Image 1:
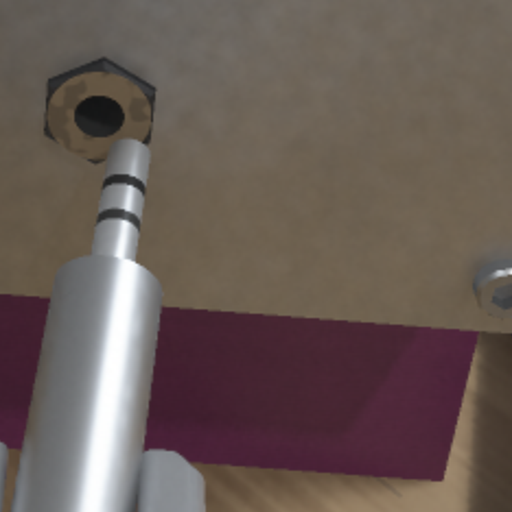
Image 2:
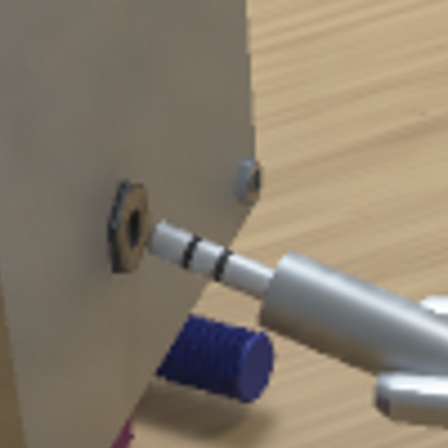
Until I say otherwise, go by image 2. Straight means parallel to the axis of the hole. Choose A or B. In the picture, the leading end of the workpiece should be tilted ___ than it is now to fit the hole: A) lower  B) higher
A
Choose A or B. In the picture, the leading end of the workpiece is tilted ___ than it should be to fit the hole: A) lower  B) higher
B
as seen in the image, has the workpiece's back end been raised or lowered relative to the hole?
it's been lowered.
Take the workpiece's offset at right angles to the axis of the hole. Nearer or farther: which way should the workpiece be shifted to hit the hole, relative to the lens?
Nearer
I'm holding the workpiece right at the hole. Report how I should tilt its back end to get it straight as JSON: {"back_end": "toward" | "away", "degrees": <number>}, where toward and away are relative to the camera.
{"back_end": "toward", "degrees": 5}
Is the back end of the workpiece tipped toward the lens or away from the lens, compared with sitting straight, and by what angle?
Away from the lens, 5°
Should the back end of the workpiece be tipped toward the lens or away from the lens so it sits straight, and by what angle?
Toward the lens, 5°
